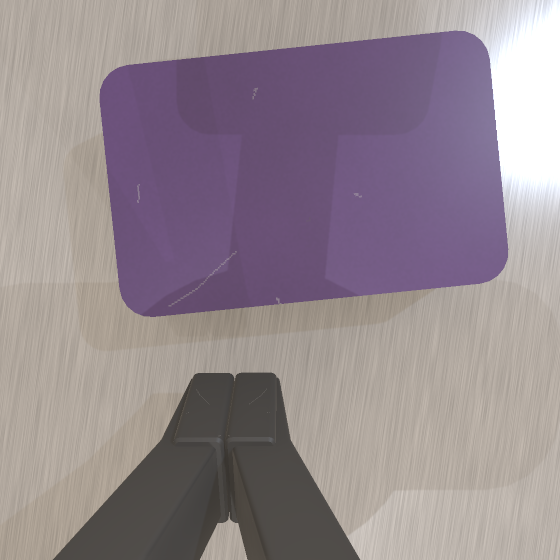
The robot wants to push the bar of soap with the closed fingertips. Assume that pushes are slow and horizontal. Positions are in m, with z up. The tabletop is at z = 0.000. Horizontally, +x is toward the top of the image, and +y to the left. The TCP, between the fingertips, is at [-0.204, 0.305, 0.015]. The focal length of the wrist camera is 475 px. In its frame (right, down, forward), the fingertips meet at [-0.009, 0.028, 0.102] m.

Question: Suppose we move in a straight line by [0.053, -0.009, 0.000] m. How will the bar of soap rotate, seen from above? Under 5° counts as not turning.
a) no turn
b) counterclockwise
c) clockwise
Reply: c

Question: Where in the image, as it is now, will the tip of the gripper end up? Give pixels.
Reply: [280, 162]

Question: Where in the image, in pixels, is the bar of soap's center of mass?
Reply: [301, 185]

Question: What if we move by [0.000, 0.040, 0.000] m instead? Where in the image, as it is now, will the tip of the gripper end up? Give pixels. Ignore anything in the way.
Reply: [51, 410]
